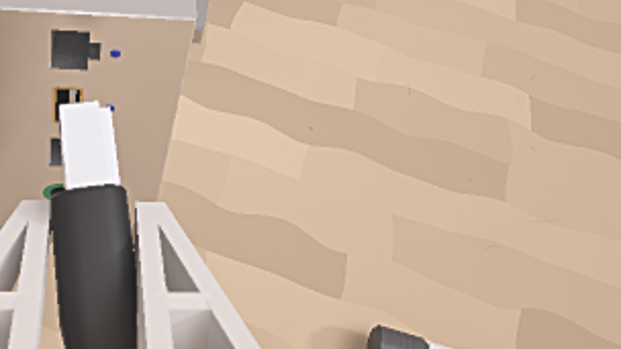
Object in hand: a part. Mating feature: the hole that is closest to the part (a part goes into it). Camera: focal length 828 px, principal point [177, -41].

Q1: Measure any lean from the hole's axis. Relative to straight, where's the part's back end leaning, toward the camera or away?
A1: It's leaning away from the camera.

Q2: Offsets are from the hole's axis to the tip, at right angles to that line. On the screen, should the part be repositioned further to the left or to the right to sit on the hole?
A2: It should be repositioned further to the left.

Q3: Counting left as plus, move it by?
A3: 2.4 mm

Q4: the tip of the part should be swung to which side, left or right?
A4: right

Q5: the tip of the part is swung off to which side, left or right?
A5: left
